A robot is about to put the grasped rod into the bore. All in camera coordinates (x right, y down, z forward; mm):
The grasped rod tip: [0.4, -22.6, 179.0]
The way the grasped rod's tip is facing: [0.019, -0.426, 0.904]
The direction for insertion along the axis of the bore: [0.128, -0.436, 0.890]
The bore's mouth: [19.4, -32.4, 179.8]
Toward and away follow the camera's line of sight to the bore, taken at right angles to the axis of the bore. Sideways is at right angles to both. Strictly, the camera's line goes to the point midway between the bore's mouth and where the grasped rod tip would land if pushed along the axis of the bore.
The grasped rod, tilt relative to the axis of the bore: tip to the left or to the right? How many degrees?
Left, 6°
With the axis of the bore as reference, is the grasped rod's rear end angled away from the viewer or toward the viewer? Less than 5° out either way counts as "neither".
neither
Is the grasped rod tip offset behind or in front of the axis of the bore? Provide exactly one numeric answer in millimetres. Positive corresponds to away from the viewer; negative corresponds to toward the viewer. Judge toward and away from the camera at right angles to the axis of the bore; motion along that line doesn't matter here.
12.3
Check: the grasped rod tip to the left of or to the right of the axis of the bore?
Left
